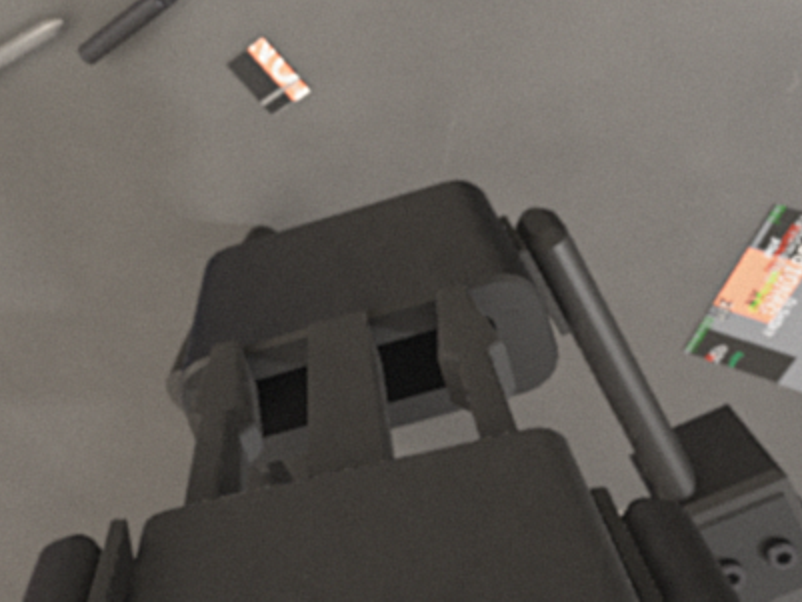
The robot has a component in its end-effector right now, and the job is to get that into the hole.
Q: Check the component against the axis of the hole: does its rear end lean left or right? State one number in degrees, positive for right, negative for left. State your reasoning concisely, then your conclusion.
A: Leading end at (344, 341)
20 mm back along its center line: (356, 492)
If it were straight, that would be at (359, 491)
The difference has a component of 2.6 px left
At about 10.41 px/mm, that's 2.6 / 10.41 = 0.2 mm
Its rear end leans asin(0.2 / 20) = 1° that way, so its leading end points right
Answer: -1
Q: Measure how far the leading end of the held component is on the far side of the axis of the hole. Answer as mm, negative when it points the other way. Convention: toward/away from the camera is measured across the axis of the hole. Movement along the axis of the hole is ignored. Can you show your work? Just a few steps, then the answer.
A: Leading end at (344, 341), hole at (359, 381)
Gap along the axis ≈ 0.4 mm
Pushed straight in, it lands at (344, 339)
Its miss has a component of 43.3 px to the near side
Scale that way ≈ 6.73 px/mm
Offset = 43.3 / 6.73 = 6.4 mm
Answer: -6.4
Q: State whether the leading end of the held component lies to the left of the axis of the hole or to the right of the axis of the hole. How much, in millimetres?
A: 1.3 mm left
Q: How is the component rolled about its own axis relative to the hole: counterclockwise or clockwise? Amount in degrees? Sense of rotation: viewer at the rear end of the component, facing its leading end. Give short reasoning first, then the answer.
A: Across its leading end, its midline runs from (220, 371) to (472, 310)
Matched to the hole, that would run from (222, 374) to (470, 306)
So it's rolled about 2° clockwise
Answer: 2° clockwise
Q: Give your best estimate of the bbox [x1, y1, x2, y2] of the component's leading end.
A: [211, 283, 479, 396]
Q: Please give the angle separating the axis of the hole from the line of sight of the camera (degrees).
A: 43
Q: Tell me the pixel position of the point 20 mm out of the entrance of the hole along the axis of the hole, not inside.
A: (377, 539)
